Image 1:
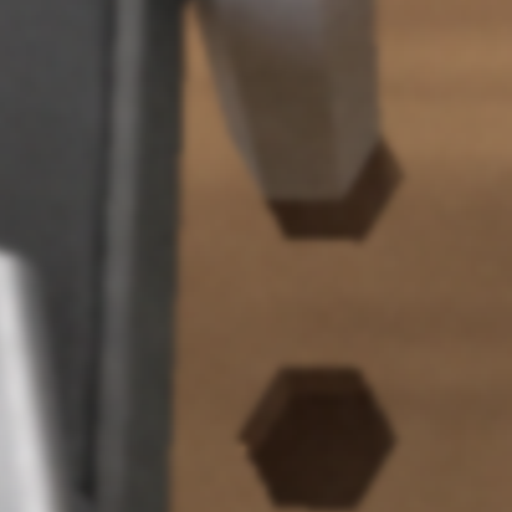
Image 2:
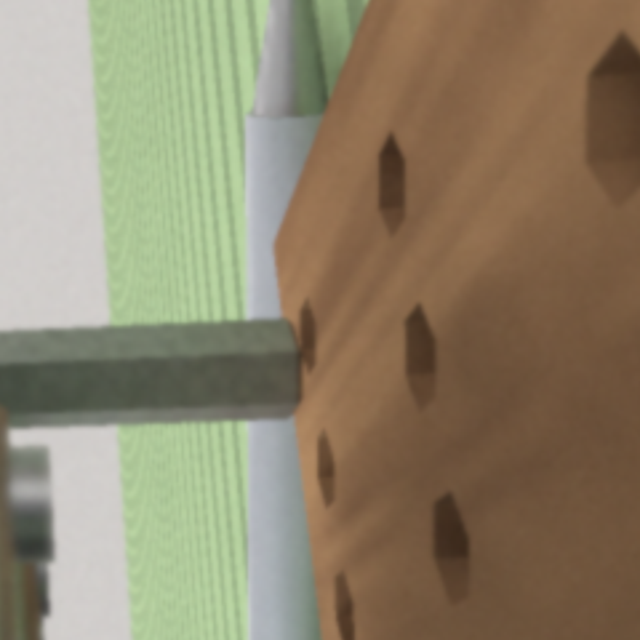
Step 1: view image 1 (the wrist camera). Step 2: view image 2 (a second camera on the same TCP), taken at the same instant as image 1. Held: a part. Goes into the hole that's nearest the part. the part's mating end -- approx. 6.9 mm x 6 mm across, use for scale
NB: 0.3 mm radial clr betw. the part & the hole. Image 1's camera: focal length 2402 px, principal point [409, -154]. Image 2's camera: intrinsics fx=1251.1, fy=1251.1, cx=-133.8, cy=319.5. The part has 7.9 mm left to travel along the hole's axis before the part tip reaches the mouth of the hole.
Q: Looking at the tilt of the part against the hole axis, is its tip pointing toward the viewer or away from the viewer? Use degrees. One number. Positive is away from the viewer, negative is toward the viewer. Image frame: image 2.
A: +1
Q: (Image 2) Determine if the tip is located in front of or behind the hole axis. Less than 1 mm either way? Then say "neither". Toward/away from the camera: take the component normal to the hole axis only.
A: neither
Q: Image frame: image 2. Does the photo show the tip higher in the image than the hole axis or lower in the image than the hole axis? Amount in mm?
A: 0.3 mm lower
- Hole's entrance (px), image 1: [327, 174]
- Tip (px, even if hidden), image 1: [304, 136]
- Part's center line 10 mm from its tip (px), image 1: [295, 75]
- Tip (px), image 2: [293, 368]
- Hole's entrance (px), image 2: [419, 357]
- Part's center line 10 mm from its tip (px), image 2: [141, 374]
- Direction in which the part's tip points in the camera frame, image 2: [0.99, -0.05, -0.12]
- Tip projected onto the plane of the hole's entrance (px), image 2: [417, 362]
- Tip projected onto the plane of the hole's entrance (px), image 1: [315, 177]
